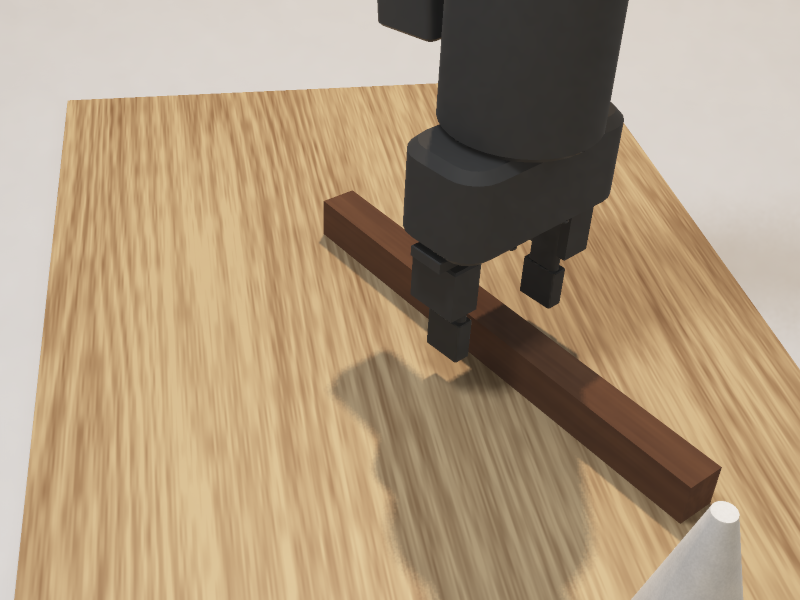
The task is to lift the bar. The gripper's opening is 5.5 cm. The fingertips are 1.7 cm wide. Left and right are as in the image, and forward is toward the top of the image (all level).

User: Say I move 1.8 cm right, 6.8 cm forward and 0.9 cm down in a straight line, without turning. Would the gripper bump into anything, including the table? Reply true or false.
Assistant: true
